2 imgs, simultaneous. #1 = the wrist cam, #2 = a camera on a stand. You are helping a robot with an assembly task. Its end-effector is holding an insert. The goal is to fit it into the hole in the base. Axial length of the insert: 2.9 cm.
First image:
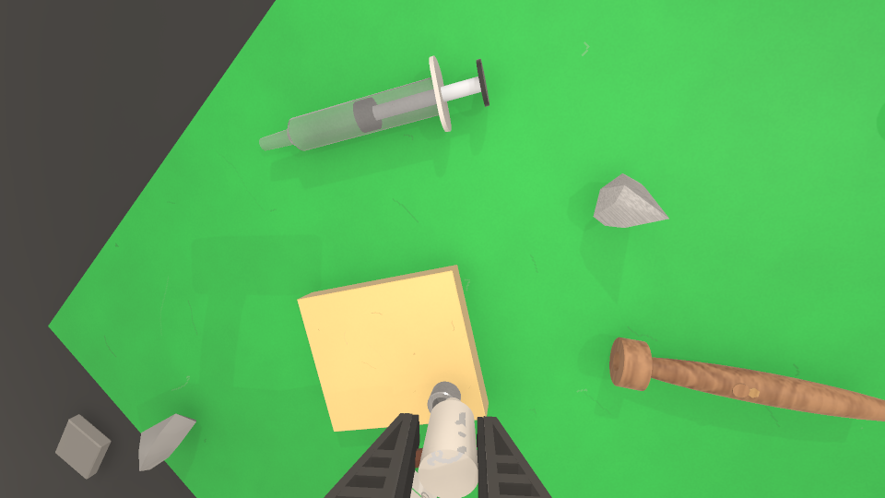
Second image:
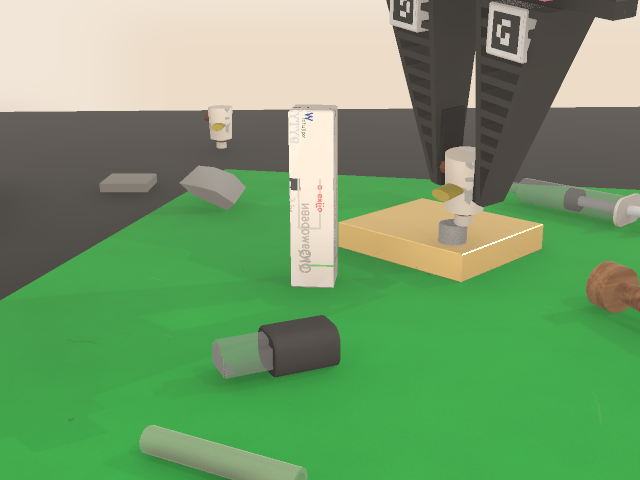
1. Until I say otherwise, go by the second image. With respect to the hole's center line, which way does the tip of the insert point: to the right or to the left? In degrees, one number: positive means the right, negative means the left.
-1
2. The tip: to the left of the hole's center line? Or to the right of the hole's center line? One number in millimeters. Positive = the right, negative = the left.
4
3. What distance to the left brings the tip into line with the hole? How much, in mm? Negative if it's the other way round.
4
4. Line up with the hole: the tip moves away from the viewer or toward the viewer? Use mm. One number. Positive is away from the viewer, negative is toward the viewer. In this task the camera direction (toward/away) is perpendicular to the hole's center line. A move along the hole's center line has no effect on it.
2
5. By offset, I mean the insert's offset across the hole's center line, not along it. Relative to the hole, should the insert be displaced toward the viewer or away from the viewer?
Away from the viewer
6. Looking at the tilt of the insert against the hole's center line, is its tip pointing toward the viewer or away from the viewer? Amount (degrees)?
9° away
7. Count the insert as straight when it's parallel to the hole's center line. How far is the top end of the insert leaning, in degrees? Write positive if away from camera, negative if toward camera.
-9°
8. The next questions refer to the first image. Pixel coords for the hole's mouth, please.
(442,406)
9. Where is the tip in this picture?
(452,405)
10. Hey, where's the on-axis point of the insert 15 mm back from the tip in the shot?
(450,437)
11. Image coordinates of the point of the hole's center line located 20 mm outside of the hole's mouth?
(428,444)
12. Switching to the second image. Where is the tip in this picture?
(462,222)
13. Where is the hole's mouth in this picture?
(453,222)
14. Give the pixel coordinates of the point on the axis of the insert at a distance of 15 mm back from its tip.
(465,187)
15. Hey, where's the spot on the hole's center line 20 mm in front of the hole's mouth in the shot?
(455,173)
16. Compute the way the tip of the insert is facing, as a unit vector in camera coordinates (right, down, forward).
[0.01, 0.89, 0.45]
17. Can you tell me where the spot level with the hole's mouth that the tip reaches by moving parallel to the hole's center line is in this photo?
(462,224)
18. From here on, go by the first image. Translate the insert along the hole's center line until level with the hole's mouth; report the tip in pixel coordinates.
(453,404)
